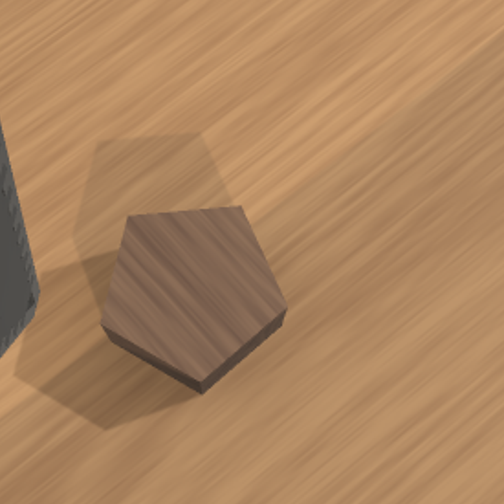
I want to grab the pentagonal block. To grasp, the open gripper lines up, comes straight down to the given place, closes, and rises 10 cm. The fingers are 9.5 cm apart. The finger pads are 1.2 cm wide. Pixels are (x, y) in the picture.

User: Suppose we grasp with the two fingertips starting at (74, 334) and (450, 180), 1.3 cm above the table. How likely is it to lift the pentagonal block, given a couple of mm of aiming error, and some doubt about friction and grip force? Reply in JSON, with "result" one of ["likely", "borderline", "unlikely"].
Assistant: {"result": "likely"}
